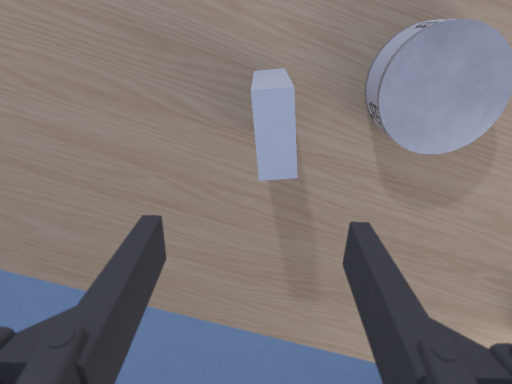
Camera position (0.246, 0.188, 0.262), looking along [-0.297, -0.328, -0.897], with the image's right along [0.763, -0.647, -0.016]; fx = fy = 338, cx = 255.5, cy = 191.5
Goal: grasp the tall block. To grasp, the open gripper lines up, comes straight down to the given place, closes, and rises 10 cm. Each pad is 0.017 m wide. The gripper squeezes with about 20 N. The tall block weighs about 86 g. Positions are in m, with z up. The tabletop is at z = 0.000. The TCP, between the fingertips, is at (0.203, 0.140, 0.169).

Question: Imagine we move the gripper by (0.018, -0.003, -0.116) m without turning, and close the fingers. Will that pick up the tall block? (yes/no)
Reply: yes

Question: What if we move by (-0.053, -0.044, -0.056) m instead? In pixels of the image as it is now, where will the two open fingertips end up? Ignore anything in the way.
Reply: (182, 281) and (288, 285)
